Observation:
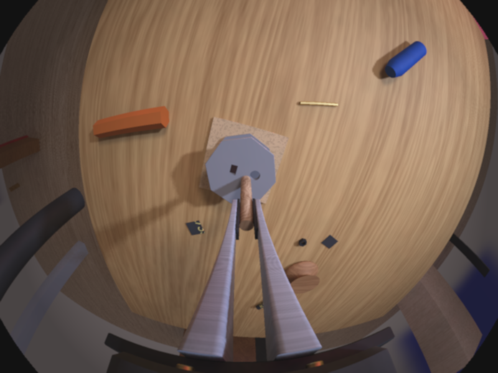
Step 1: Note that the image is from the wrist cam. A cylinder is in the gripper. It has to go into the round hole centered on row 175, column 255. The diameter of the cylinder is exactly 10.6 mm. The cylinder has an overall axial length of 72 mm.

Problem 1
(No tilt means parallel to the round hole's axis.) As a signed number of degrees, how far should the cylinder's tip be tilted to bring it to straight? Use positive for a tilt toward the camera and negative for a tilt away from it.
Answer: -6°
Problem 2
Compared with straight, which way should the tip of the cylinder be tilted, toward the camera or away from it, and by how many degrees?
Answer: Away from the camera, 6°
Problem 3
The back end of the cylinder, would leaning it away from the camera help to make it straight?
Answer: No
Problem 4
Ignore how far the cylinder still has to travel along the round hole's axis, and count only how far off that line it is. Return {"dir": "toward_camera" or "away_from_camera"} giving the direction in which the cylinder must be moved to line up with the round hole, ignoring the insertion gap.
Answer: {"dir": "toward_camera"}
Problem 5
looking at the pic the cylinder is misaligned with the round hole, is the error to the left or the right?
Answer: to the left
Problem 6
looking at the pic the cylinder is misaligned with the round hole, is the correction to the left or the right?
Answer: to the right
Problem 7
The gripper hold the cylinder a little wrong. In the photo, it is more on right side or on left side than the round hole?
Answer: Left side
